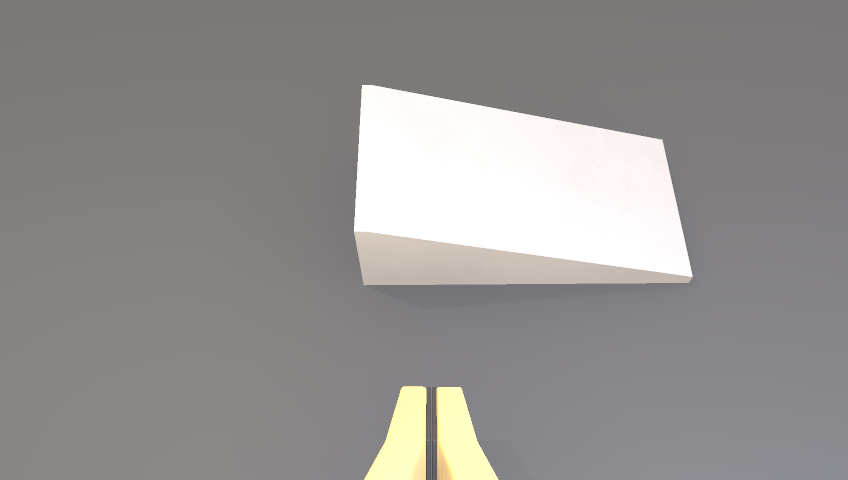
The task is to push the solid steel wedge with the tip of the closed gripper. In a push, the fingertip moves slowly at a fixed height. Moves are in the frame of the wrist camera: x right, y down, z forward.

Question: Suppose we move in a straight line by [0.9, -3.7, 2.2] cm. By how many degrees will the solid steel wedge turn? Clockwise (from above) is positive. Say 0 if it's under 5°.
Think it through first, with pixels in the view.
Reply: The push goes from [431, 431] to [472, 236].
In the view, it goes mostly up.
The center of mass is at [482, 193]. Projected to the push's height, it's at [482, 188].
The push's line passes through the center of mass.
Pushing up, through the center of mass, slides it with almost no turn.
Answer: 0
